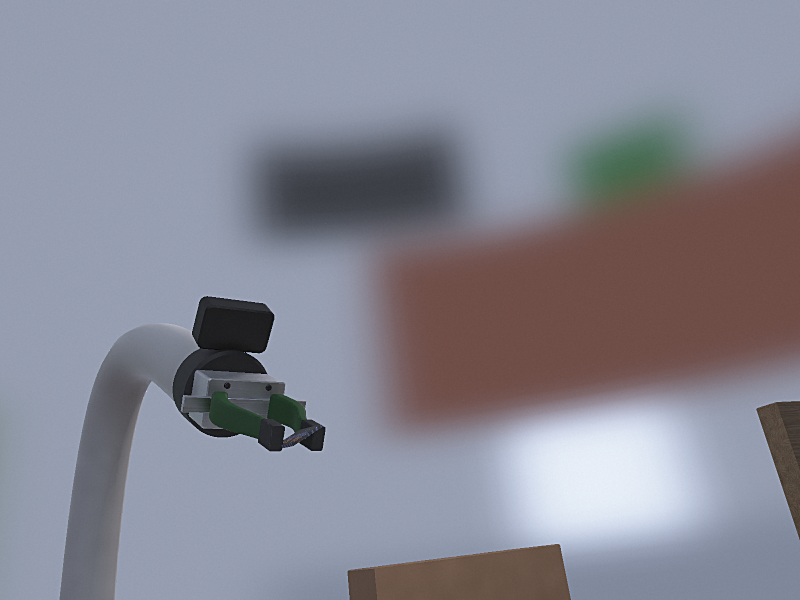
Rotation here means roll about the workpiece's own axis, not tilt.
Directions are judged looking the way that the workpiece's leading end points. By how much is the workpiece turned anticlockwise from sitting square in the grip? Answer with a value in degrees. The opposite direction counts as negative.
-30

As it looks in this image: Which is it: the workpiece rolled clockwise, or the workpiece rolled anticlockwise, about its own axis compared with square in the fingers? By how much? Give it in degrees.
anticlockwise, 30°

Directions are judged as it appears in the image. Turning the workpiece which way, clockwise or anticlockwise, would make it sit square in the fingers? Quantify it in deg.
clockwise, 30°
